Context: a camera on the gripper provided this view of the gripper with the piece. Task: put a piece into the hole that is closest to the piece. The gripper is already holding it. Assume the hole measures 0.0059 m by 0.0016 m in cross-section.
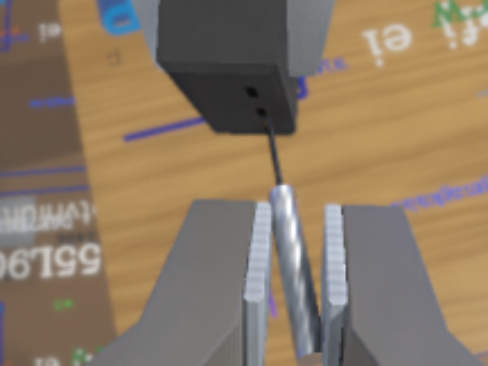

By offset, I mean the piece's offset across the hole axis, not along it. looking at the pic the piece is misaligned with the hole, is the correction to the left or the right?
to the left

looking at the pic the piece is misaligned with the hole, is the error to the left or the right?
to the right

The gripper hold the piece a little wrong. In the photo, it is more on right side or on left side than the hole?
Right side

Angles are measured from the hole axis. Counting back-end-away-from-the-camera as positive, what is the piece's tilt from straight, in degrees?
-19 degrees

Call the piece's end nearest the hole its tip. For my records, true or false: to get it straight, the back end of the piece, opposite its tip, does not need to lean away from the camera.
False

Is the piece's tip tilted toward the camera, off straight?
No.

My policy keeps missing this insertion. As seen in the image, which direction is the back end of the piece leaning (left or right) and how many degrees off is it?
Right, 11 degrees

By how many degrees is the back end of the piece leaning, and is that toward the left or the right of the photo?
11°, toward the right.

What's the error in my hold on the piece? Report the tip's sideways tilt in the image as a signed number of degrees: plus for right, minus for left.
-11°
